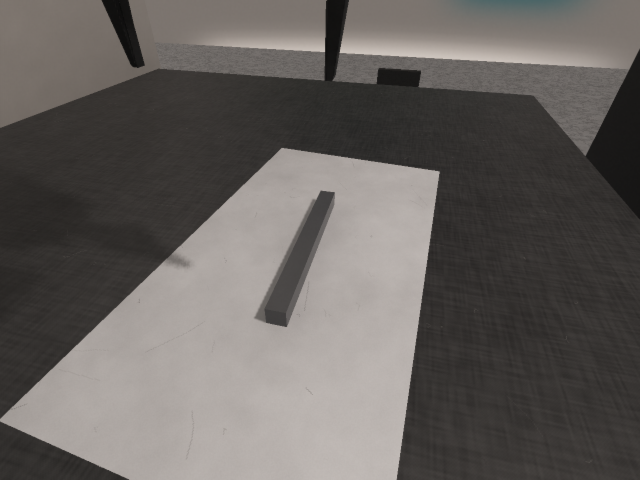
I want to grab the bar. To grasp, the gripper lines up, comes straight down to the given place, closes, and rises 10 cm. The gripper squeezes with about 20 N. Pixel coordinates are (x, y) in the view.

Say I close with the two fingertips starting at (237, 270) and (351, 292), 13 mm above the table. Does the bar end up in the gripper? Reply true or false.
true
